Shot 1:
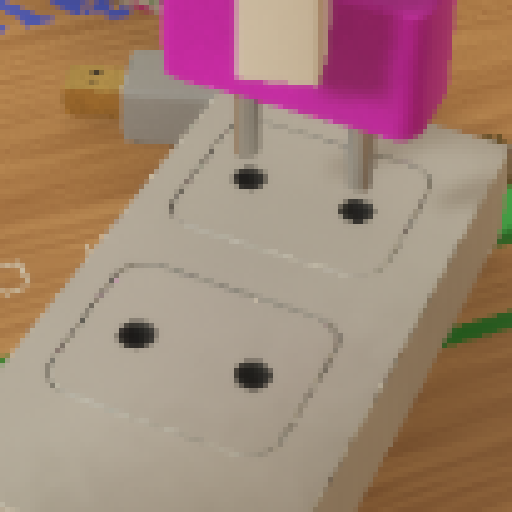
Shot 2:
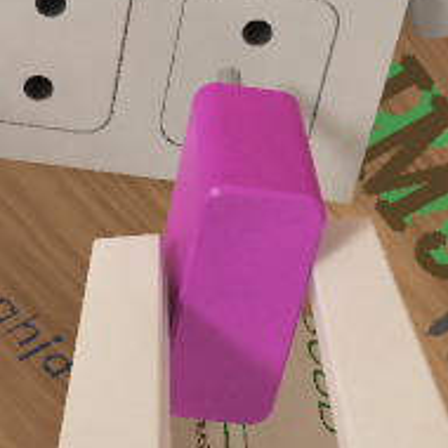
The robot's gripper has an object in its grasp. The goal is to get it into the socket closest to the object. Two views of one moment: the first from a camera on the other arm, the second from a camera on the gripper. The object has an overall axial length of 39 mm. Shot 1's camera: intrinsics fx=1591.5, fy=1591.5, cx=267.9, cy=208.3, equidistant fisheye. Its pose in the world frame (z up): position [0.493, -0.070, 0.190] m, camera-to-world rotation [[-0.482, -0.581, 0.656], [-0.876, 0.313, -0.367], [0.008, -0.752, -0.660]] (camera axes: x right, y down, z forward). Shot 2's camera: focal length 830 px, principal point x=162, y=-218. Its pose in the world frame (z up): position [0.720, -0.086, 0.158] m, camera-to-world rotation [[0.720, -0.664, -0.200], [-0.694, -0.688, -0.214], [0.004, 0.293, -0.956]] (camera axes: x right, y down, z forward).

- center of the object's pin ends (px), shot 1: x=302, y=168
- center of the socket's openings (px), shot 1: x=302, y=194
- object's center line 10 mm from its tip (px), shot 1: x=303, y=117
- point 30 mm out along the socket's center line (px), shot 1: x=306, y=44
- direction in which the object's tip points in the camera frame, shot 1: [-0.01, 0.75, 0.66]
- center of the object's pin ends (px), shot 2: x=218, y=119
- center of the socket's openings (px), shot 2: x=247, y=74
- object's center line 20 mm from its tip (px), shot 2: x=227, y=205
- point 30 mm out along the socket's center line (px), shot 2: x=267, y=193
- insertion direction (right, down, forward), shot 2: [0.00, -0.29, 0.96]
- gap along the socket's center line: 11 mm
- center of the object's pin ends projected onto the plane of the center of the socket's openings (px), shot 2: x=214, y=80
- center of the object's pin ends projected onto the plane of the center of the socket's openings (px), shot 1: x=300, y=221
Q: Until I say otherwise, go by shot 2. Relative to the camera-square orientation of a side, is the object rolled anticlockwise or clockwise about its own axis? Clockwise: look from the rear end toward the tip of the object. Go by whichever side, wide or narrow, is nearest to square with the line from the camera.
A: clockwise
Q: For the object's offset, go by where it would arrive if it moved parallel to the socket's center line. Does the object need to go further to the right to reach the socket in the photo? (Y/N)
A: Y
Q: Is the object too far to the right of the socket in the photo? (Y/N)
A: N
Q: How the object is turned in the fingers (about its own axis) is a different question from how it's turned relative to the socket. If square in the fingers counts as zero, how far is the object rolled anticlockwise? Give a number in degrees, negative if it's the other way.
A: -15
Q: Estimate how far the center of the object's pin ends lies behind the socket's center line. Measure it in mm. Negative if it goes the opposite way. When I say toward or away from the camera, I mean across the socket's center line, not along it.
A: 0
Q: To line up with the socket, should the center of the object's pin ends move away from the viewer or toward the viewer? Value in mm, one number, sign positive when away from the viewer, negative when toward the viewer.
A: 0
